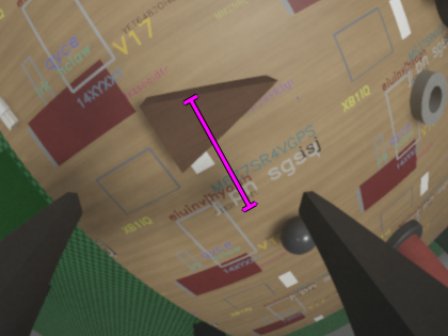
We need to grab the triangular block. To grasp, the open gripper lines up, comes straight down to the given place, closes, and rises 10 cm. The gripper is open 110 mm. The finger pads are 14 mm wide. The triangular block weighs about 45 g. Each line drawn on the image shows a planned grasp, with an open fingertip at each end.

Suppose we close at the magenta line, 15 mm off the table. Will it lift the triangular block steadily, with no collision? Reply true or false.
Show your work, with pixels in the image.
Open fingertips: [190, 99] and [249, 206]
Way in: a finger hits the triangular block at [181, 104].
Answer: false
